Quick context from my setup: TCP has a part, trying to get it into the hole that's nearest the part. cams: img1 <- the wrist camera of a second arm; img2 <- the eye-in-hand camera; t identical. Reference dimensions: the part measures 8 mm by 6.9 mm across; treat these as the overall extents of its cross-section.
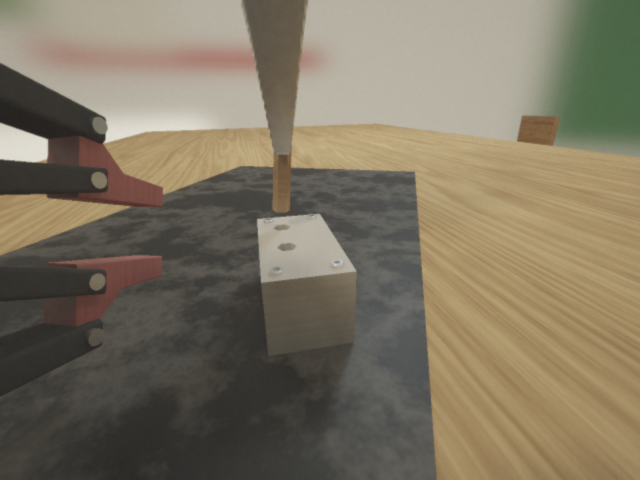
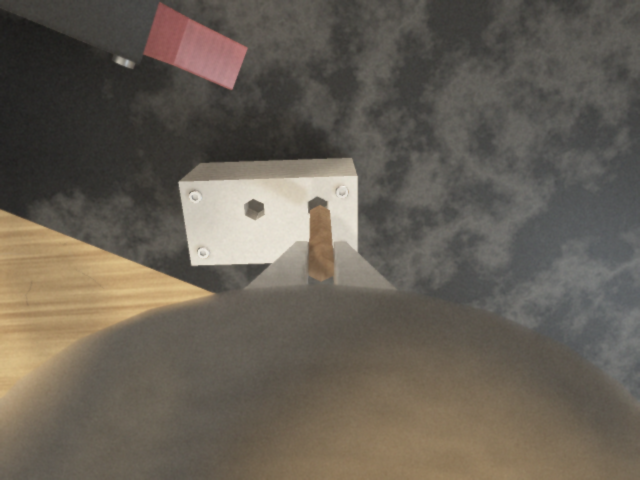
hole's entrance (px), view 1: [281, 227]
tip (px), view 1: [281, 210]
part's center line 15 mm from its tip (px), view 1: [281, 178]
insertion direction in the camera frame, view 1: [0.02, 0.93, 0.37]
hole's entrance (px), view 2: [317, 207]
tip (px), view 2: [319, 215]
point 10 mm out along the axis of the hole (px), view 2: [317, 216]
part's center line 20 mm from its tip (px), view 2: [320, 242]
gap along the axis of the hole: 8 mm
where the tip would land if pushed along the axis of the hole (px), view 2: [320, 208]
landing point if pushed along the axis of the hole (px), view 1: [282, 226]
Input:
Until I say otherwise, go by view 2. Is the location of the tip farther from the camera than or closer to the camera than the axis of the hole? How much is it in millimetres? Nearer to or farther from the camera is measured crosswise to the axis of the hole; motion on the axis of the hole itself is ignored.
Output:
0 mm
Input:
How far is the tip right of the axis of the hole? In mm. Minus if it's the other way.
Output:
1
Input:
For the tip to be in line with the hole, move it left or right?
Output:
left
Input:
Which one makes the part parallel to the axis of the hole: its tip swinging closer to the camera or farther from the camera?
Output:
farther
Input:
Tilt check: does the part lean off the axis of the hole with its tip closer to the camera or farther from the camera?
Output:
closer
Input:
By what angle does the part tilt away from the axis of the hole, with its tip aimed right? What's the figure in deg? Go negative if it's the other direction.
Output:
-1
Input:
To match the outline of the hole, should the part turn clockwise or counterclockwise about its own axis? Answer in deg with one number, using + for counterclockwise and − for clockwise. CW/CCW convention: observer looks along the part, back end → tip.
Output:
2
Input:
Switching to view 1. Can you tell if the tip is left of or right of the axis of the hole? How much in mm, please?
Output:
0 mm
